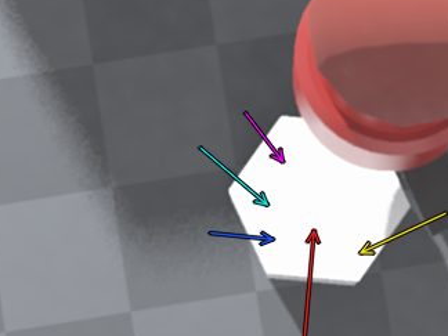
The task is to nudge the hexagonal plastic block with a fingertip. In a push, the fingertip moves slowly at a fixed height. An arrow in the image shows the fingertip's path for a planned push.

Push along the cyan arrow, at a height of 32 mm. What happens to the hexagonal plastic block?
It slides, and turns counterclockwise by about 20° (seen from above).
